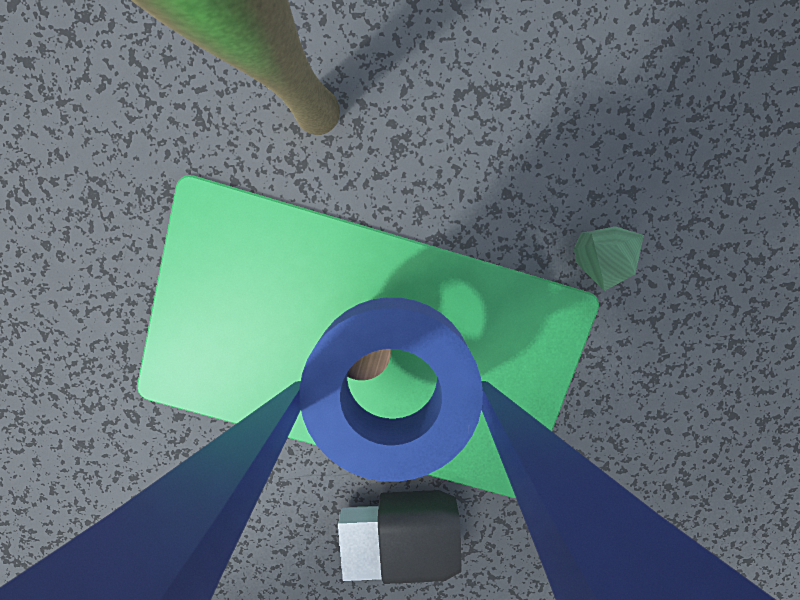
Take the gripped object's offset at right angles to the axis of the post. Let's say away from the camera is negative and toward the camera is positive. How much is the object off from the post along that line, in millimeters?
-5.5 mm
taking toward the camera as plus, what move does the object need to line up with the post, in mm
+5.5 mm
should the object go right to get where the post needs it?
no
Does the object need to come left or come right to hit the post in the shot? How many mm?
Left, 10.2 mm
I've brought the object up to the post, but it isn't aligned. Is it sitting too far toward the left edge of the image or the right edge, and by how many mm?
The right edge, 10.2 mm
